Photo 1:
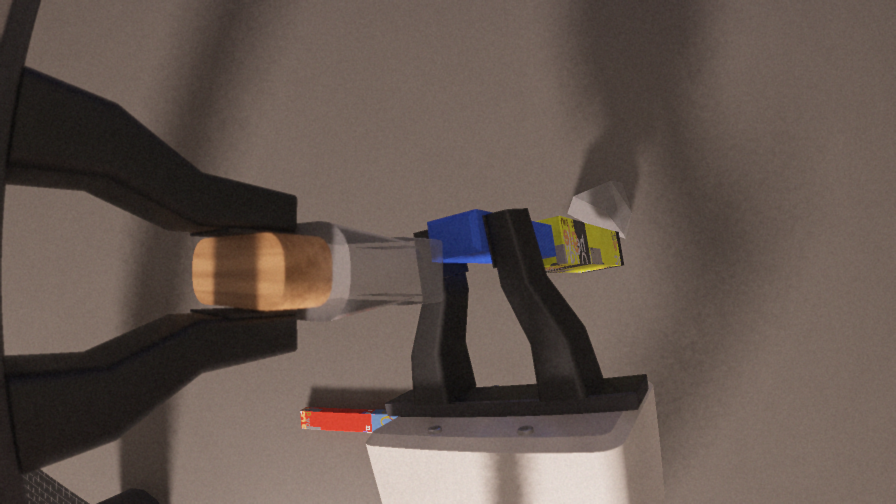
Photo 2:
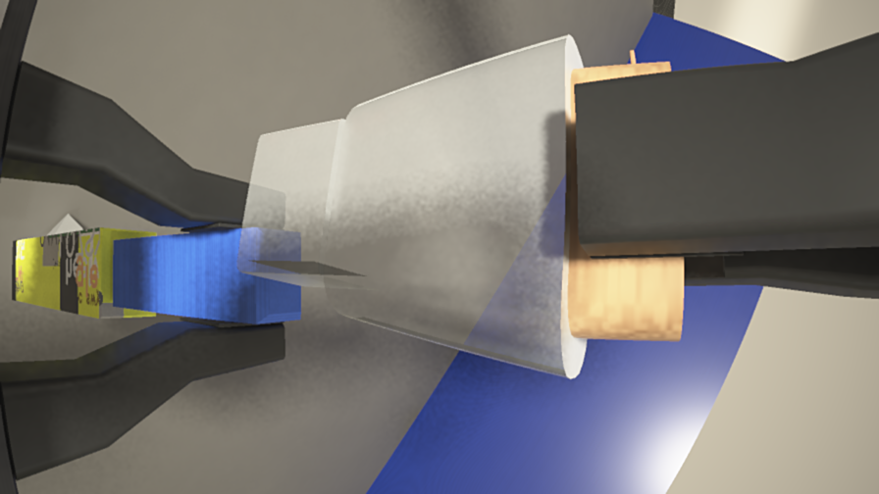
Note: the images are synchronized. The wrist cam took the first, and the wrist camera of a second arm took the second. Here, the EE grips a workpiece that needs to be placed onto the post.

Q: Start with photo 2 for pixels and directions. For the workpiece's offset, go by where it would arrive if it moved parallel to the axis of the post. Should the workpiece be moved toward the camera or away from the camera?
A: away from the camera

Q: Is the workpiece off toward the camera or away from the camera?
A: toward the camera

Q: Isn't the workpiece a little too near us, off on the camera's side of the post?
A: Yes

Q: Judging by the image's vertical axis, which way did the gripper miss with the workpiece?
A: Up

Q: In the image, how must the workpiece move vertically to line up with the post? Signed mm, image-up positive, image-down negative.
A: -12.3 mm

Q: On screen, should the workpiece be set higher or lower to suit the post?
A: lower

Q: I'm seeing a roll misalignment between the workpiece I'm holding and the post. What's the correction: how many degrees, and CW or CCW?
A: 9° CCW
